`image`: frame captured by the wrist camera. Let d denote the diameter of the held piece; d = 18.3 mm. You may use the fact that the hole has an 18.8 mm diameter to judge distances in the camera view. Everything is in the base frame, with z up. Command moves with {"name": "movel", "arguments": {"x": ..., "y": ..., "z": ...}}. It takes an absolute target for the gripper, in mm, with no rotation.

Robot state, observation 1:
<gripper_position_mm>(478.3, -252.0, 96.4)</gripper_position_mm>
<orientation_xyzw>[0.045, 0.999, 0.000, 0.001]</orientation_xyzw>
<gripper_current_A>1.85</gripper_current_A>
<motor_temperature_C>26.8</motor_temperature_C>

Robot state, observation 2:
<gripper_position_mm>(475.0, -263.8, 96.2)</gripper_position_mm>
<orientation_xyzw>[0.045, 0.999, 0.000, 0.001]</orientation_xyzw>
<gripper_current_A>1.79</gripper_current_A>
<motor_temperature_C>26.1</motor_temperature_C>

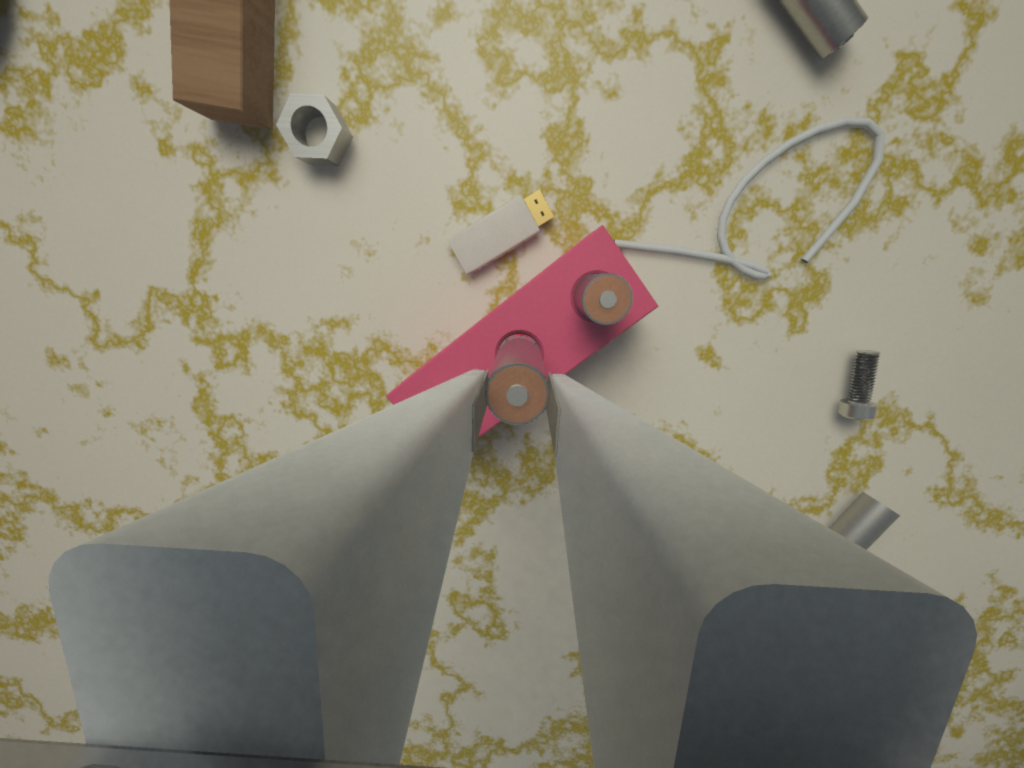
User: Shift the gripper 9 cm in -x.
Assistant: {"name": "movel", "arguments": {"x": 385.0, "y": -263.8, "z": 96.2}}
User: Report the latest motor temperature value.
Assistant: 26.1 C
